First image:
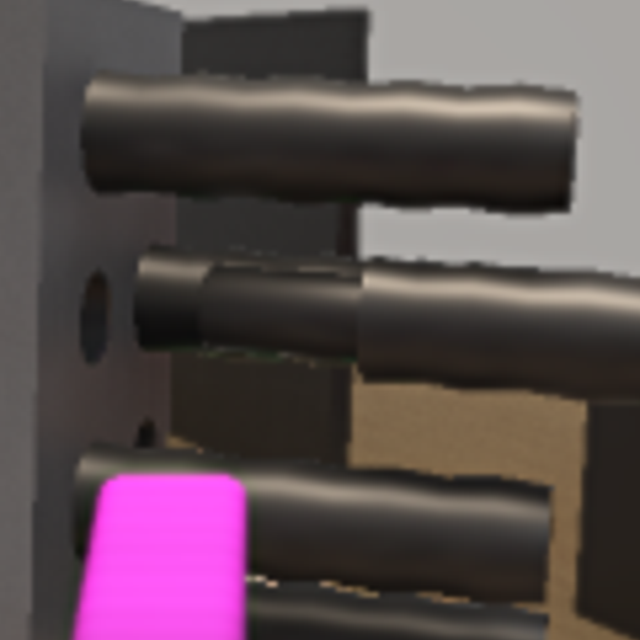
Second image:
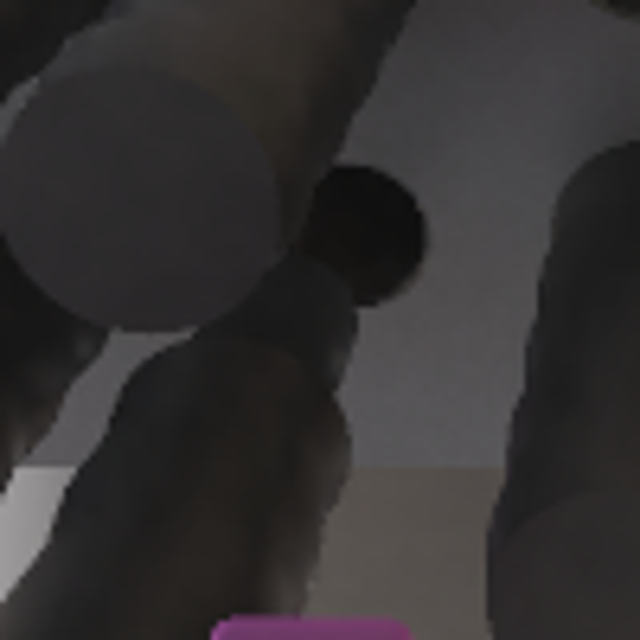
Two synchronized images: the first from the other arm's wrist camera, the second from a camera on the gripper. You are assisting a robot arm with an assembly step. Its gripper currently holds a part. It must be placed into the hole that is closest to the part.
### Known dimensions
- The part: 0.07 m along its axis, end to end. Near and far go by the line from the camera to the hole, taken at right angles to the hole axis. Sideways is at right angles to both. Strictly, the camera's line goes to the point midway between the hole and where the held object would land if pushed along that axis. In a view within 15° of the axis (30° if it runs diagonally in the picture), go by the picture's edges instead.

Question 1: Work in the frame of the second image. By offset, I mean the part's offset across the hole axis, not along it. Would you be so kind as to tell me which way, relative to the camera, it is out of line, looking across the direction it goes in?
Away from the camera
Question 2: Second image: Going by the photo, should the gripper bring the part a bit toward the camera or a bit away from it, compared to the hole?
A bit toward the camera, 1.5 mm.
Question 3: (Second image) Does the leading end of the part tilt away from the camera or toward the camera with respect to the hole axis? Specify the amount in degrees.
Toward, 1 deg
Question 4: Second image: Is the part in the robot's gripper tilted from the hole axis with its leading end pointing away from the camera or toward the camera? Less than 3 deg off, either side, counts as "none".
none
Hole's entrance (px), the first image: (96, 318)
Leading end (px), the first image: (209, 307)
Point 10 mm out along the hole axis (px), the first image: (180, 324)
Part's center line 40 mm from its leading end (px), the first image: (574, 335)
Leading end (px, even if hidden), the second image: (286, 315)
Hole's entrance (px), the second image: (352, 235)
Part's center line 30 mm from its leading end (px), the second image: (186, 549)
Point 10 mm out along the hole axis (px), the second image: (329, 287)
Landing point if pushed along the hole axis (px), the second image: (321, 242)
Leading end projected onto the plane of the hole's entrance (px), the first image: (95, 299)
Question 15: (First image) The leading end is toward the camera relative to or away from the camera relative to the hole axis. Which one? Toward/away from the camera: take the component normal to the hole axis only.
Toward
